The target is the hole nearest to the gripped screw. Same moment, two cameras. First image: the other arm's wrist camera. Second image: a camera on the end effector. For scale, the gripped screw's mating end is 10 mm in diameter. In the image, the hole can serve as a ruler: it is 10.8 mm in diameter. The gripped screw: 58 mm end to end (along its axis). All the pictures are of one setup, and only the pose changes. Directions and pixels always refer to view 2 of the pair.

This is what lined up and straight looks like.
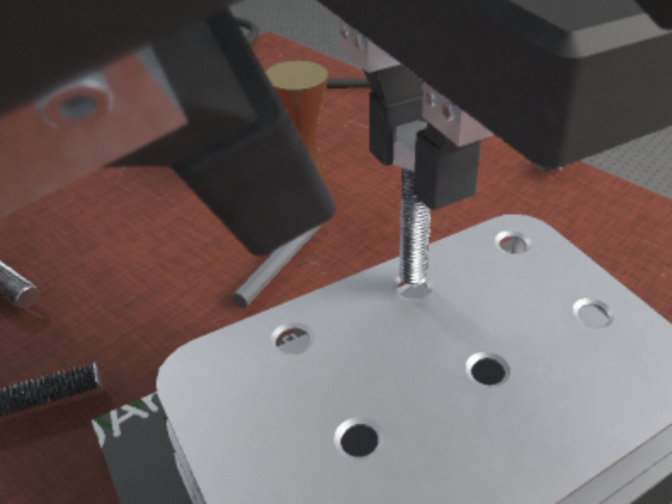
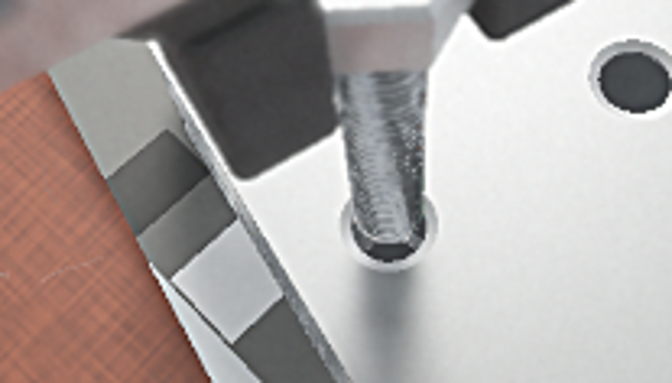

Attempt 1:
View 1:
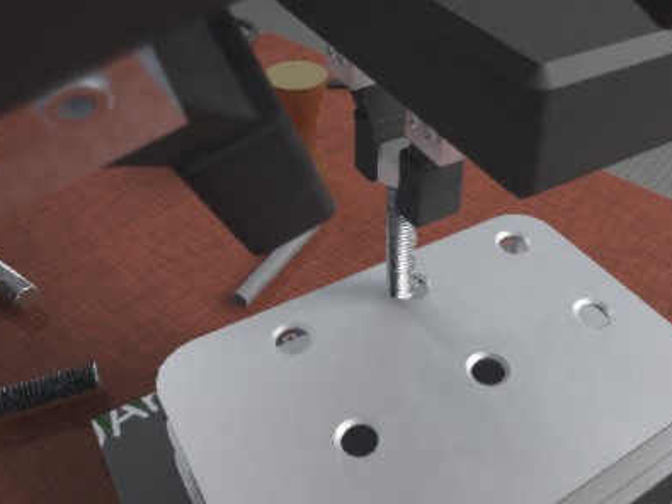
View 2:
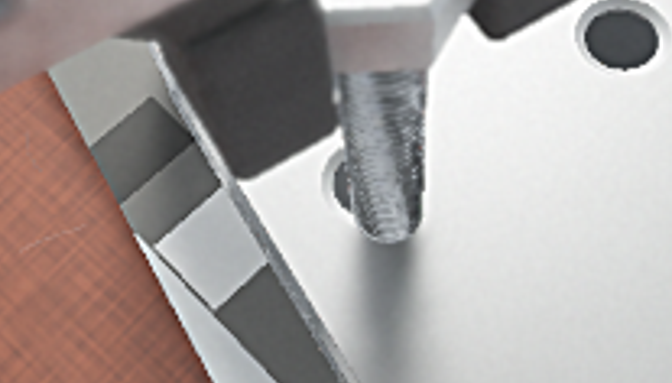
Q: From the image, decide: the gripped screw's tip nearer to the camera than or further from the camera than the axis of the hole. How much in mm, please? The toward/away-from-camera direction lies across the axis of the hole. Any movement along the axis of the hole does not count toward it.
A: nearer, 5 mm
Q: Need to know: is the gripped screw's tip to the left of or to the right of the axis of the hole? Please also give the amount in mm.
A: right, 2 mm
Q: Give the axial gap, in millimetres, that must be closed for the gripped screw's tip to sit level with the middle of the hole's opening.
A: 0 mm

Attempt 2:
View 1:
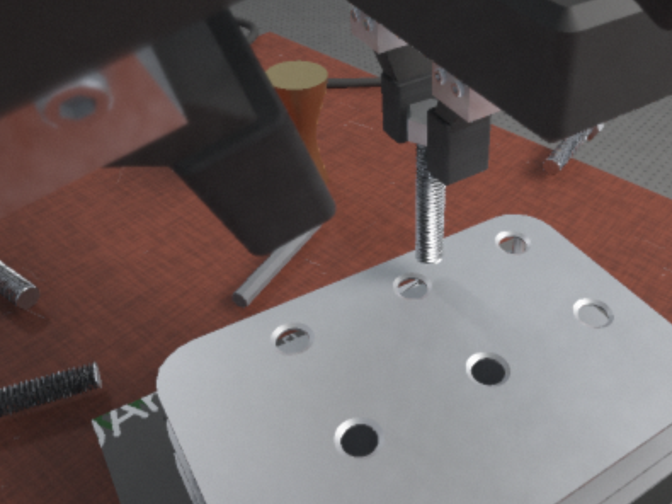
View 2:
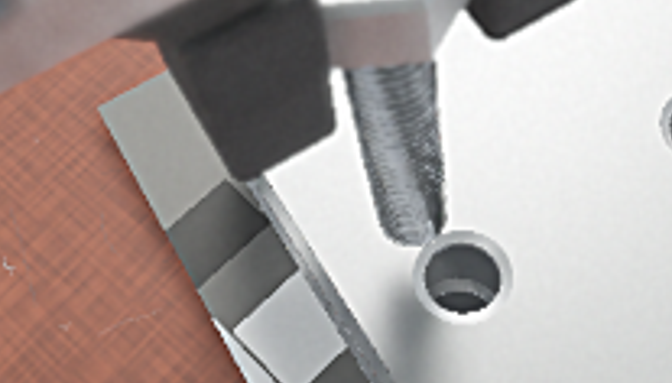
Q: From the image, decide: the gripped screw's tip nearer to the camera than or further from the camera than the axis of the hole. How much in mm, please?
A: further, 6 mm
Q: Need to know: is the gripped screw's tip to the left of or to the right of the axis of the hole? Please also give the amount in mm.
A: left, 7 mm
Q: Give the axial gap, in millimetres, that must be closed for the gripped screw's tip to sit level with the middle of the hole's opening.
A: 8 mm
